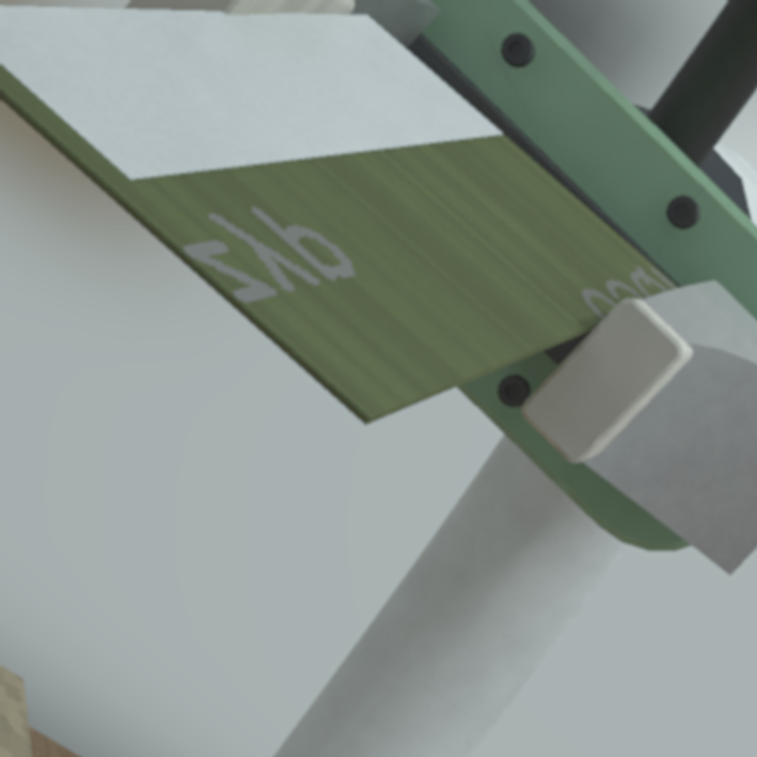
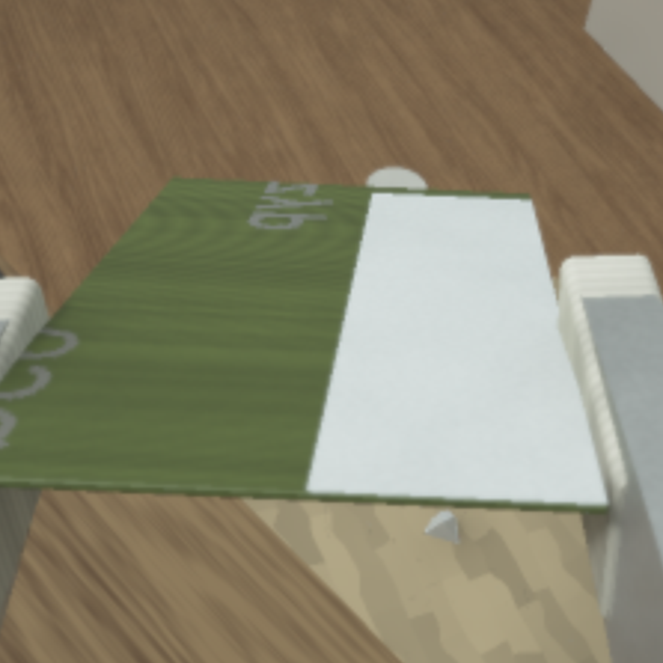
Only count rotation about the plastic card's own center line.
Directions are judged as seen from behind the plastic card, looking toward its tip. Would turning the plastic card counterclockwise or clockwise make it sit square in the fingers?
counterclockwise

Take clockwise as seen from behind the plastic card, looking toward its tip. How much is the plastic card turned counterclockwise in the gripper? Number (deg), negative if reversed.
-4

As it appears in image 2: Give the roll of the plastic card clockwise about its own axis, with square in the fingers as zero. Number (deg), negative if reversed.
+4

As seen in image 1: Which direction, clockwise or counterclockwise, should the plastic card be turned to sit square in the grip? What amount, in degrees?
clockwise, 4 deg
